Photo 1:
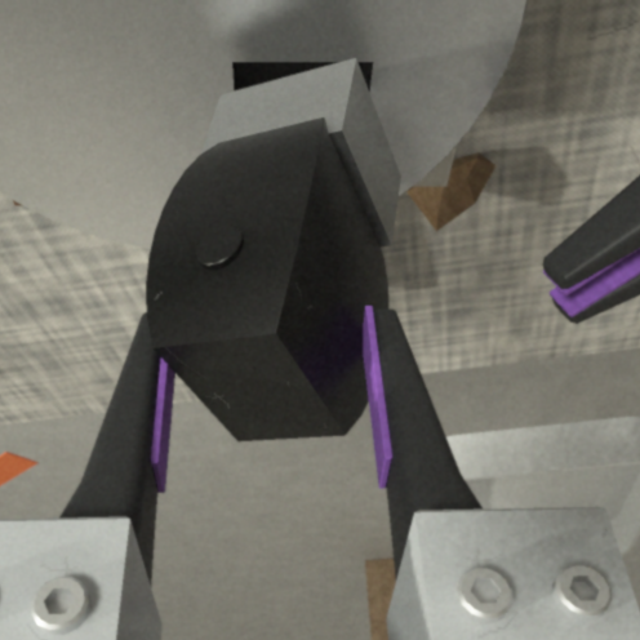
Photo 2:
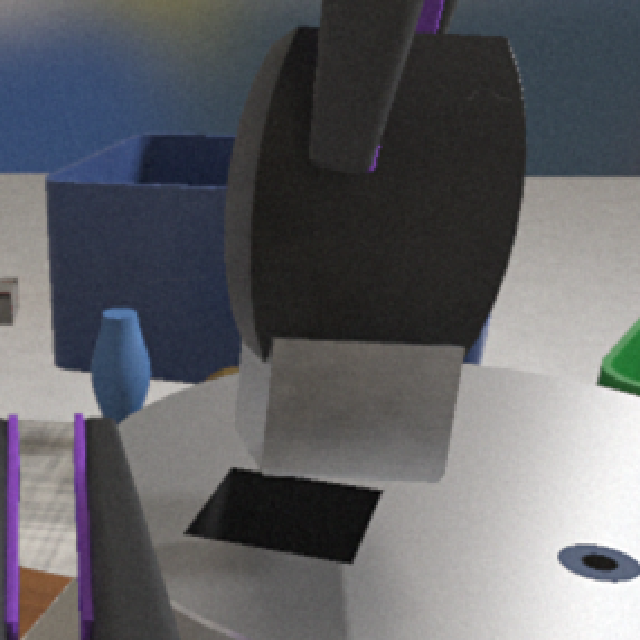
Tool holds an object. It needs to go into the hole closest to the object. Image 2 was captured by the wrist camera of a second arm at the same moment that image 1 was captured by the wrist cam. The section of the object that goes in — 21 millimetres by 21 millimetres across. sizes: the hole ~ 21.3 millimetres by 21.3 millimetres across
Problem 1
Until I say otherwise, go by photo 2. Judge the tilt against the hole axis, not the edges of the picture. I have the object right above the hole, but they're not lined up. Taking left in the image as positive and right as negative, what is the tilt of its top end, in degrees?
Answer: -2°

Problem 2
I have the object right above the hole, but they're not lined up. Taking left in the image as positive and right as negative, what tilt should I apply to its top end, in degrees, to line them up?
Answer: 2°

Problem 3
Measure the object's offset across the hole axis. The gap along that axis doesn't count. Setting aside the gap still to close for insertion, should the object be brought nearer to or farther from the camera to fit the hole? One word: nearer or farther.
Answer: farther

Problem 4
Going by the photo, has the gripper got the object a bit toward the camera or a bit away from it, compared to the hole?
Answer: A bit toward the camera, 2.6 mm.

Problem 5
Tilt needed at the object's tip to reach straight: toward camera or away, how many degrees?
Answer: Away, 11°

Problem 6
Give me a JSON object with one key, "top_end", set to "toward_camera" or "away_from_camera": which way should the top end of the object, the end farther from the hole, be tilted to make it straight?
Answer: {"top_end": "toward_camera"}

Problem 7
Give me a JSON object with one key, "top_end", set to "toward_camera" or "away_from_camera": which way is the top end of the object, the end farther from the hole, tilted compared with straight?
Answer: {"top_end": "away_from_camera"}

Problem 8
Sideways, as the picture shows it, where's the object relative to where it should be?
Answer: Too far right

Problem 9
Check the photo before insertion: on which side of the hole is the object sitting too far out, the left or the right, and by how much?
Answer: The right, 4.9 mm

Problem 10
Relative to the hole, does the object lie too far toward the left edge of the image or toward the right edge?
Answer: It lies too far toward the right edge.
